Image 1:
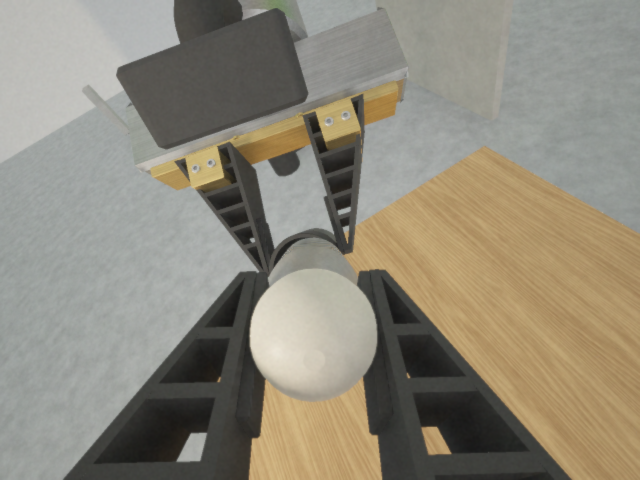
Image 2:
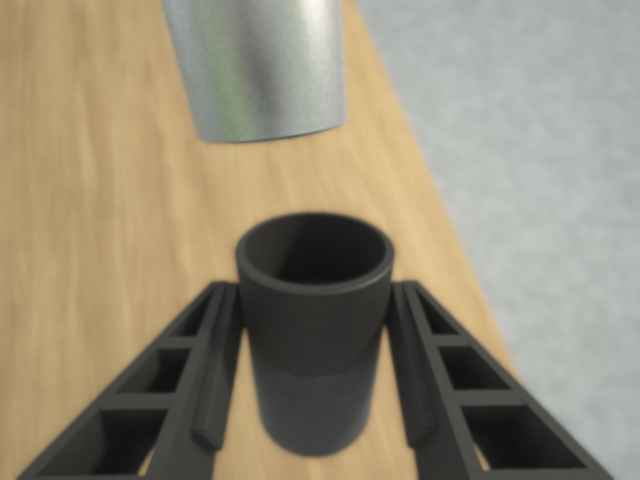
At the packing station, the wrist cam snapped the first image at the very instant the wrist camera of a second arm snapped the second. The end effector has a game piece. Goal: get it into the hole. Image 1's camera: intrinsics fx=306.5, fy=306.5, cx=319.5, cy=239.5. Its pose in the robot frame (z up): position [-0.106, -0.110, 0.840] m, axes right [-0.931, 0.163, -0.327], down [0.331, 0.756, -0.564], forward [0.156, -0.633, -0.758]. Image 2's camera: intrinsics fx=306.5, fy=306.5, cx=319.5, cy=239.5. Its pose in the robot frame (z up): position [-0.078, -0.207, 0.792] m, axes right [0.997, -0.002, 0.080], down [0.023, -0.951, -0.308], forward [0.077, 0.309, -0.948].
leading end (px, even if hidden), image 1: (313, 270)
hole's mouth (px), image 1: (305, 269)
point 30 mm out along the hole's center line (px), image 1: (293, 285)
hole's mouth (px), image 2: (315, 242)
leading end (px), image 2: (274, 129)
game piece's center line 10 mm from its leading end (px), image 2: (263, 60)
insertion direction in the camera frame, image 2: [-0.01, 0.87, 0.49]
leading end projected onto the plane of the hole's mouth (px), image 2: (281, 247)
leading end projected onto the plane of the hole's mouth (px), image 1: (318, 261)

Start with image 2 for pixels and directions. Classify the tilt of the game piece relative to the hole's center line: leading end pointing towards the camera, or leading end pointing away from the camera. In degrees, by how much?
2° towards

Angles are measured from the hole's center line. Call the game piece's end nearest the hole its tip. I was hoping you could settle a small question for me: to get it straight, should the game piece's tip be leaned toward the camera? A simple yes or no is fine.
No

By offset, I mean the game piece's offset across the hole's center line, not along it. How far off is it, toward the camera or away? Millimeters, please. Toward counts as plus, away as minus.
+1.5 mm

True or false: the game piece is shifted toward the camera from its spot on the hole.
True

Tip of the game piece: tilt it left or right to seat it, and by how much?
Left by 6°

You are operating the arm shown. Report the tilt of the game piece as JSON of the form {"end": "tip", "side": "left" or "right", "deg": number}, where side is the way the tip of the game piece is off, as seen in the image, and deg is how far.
{"end": "tip", "side": "right", "deg": 6}

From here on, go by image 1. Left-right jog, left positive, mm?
6.1 mm

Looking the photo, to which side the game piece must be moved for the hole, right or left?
Left
